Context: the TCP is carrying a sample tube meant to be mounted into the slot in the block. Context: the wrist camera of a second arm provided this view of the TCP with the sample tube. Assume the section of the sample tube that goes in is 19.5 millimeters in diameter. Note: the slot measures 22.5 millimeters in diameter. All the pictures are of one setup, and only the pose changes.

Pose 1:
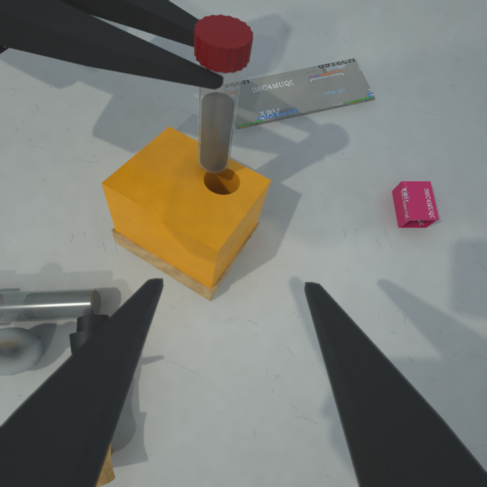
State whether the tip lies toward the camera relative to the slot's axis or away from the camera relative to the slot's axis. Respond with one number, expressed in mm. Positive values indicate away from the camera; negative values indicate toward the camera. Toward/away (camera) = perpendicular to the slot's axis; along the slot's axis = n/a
10.1

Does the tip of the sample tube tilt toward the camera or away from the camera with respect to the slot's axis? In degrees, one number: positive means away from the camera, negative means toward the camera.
3
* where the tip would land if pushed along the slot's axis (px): (212,167)
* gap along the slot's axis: 4.1 mm

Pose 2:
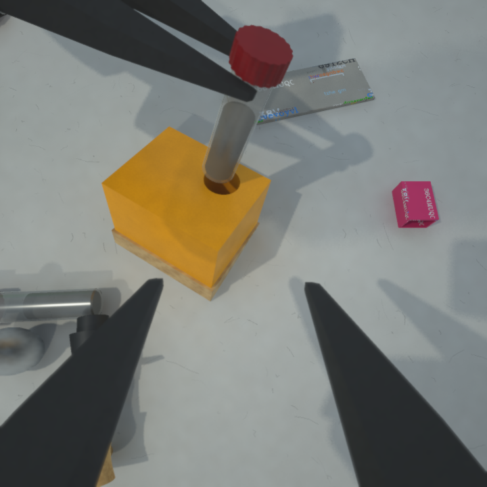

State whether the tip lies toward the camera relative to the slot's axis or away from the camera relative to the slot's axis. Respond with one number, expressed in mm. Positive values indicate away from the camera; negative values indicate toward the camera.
0.9

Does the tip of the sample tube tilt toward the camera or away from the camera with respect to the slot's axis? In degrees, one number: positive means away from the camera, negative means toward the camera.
3
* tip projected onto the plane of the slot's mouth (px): (216,178)
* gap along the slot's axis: 6.7 mm

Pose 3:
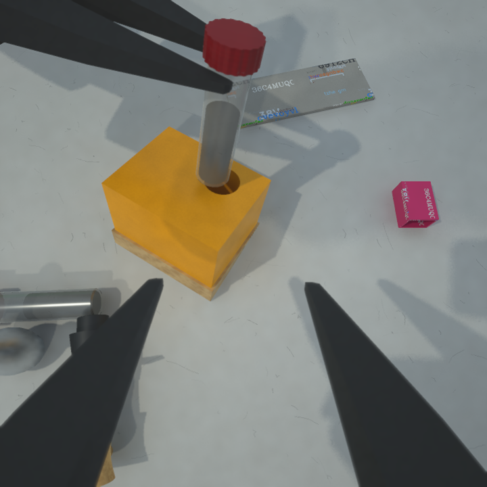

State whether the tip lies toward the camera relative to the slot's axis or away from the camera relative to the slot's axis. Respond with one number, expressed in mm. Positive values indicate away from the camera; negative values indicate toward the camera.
-4.1

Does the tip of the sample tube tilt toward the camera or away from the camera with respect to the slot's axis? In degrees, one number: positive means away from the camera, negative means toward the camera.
-2
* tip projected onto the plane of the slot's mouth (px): (211,184)
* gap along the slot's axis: 7.1 mm

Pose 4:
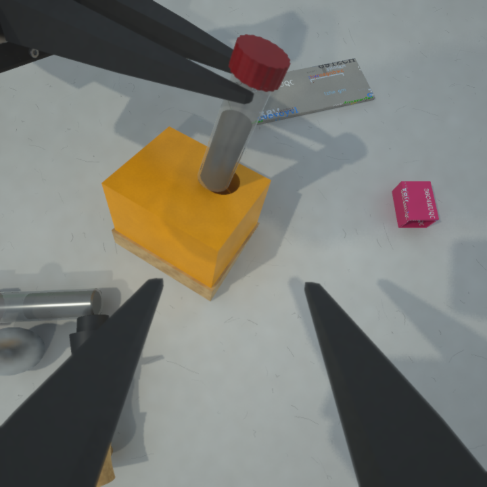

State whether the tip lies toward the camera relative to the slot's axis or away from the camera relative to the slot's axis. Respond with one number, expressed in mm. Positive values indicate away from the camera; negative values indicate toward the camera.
-3.4

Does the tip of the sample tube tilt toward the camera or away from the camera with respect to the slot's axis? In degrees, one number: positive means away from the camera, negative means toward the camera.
-4
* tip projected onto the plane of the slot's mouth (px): (212,183)
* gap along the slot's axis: 2.4 mm

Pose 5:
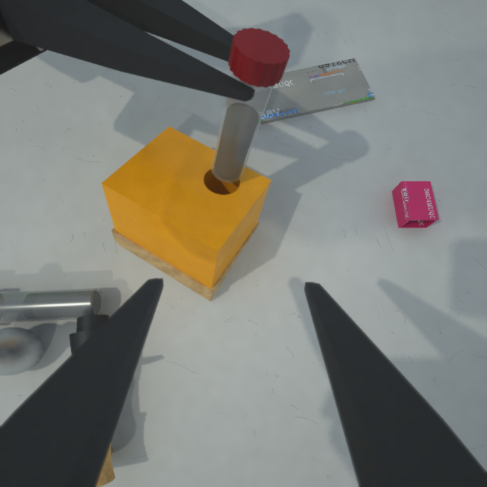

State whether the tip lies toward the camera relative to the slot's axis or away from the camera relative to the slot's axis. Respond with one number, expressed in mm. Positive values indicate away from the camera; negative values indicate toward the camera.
5.2

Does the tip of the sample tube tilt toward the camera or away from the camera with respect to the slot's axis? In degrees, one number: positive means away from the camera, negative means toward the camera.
2
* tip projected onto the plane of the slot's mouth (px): (226,175)
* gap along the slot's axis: 3.2 mm

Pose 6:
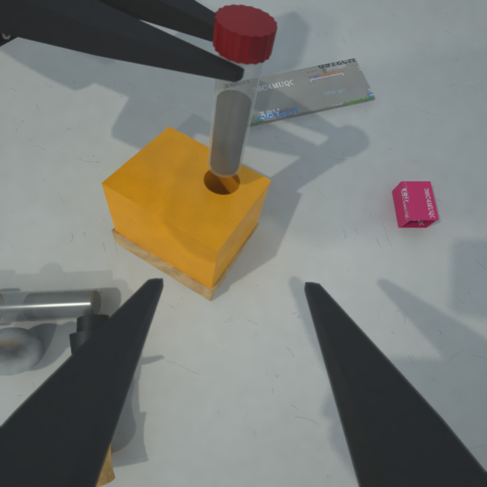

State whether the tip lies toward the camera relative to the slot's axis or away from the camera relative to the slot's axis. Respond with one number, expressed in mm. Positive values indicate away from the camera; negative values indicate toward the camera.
0.0

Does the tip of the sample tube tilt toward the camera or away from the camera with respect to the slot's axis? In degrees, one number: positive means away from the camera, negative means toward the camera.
0
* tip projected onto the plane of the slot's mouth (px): (221,180)
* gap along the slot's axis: 11.9 mm

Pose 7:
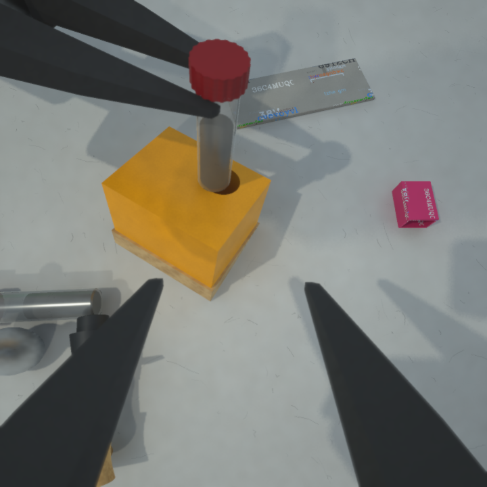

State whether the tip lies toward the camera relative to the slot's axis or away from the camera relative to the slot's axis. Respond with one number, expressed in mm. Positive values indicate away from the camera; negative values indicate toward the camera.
-1.7

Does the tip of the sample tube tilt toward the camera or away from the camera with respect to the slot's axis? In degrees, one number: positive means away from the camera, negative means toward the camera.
7
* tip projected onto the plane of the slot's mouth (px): (213,181)
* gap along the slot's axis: 1.7 mm

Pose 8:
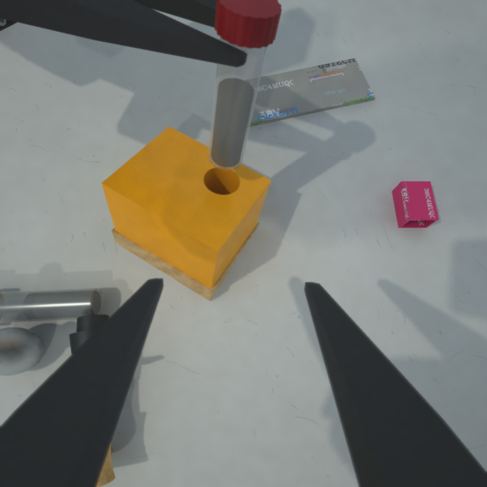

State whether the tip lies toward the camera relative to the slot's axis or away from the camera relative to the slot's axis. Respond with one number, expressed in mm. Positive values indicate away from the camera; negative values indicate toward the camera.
0.2

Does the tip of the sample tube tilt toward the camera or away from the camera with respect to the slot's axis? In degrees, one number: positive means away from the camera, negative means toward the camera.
0
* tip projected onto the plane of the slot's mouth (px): (222,180)
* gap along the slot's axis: 17.8 mm
